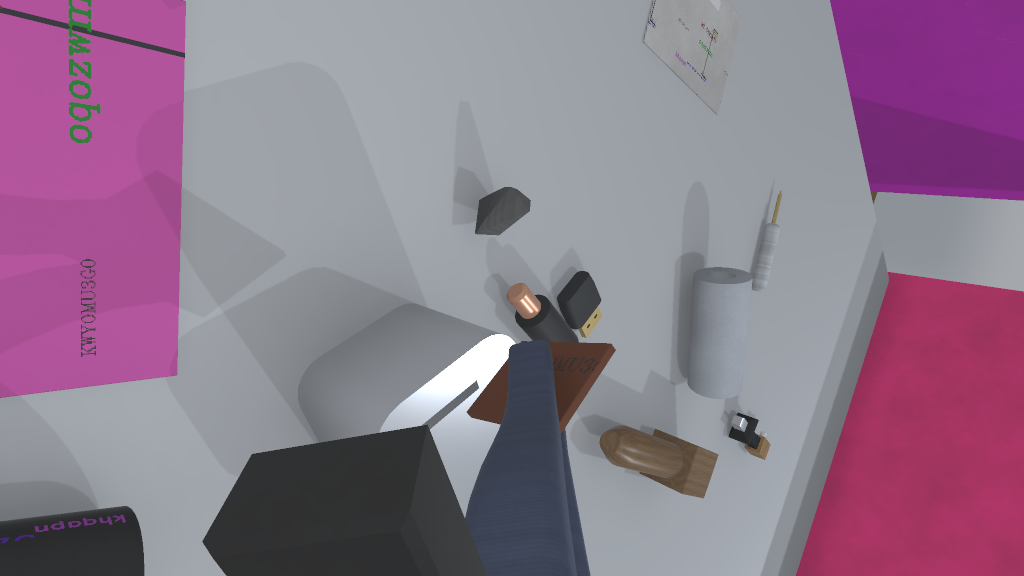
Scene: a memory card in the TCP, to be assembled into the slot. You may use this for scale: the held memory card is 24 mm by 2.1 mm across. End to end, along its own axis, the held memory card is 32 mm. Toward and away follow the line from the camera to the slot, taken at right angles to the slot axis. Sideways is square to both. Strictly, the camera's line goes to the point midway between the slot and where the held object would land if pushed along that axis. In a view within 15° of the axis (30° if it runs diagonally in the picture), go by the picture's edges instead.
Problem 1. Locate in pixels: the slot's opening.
(444, 411)
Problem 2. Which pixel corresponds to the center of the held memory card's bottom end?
(497, 377)
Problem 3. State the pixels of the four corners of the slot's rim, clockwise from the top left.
(406, 437), (476, 380), (479, 388), (410, 445)
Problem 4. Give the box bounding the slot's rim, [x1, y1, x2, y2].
[406, 380, 479, 445]
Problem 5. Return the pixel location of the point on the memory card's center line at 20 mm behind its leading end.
(548, 384)
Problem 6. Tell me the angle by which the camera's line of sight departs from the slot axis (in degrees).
46 degrees
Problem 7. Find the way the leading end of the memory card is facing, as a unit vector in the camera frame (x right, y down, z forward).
[-0.61, 0.06, 0.79]
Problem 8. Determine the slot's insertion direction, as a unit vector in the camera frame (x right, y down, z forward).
[-0.71, -0.19, 0.67]
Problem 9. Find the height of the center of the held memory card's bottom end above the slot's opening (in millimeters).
11.7 mm
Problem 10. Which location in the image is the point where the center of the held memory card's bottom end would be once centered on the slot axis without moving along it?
(474, 427)
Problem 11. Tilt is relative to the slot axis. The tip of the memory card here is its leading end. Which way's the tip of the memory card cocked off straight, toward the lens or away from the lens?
Away
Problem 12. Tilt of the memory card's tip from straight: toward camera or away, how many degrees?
Away, 15°
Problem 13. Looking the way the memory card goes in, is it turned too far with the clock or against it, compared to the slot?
Against it
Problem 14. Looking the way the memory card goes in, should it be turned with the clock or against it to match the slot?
With it
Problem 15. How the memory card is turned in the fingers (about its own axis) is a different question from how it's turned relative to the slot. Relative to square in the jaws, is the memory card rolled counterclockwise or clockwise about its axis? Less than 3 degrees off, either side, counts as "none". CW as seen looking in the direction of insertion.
Counterclockwise
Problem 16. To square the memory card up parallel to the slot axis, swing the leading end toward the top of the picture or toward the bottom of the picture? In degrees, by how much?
Up, 9 degrees
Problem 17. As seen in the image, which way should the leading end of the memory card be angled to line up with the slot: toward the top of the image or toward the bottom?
top
